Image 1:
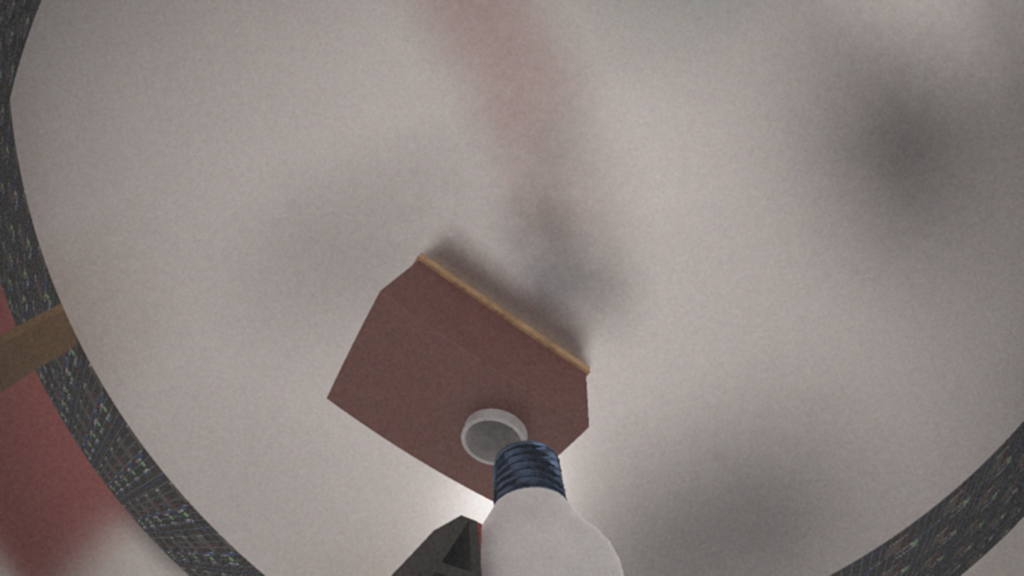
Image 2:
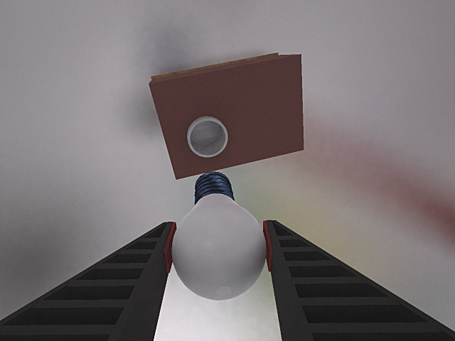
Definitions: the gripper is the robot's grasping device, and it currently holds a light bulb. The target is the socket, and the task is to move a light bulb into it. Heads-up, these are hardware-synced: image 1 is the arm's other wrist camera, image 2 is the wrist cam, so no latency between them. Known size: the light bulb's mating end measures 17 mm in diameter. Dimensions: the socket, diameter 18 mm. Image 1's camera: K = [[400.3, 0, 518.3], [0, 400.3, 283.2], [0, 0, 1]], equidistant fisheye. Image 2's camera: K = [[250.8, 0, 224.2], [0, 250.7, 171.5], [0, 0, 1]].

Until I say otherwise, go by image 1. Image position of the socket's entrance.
[493, 442]
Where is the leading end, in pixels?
[526, 463]
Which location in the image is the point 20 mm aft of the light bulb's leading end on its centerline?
[531, 523]
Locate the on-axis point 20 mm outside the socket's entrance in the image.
[481, 488]
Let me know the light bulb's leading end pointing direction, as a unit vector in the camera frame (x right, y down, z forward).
[-0.04, -0.29, 0.96]
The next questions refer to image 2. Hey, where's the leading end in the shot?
[212, 185]
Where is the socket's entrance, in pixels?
[208, 138]
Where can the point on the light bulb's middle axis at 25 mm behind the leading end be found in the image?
[216, 224]
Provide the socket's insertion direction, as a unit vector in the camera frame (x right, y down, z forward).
[-0.19, -0.40, 0.90]
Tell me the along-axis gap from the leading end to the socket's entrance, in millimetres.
19.8
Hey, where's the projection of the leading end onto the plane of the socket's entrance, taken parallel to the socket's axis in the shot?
[207, 169]
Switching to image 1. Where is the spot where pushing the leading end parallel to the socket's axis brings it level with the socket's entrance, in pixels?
[533, 416]
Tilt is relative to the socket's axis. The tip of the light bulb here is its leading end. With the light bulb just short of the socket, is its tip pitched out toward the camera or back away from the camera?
Back away from the camera
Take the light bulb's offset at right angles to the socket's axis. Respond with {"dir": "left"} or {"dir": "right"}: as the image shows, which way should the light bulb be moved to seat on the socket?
{"dir": "left"}
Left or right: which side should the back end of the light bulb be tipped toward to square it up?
Left
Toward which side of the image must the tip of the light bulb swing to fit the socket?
Right
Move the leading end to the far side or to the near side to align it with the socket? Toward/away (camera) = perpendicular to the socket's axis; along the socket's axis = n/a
Far side
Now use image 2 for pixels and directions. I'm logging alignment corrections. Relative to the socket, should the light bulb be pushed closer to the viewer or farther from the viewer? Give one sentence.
It should be pushed closer to the viewer.
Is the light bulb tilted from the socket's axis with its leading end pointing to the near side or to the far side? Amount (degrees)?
6° to the near side
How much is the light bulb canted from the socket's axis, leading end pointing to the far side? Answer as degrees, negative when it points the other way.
-6
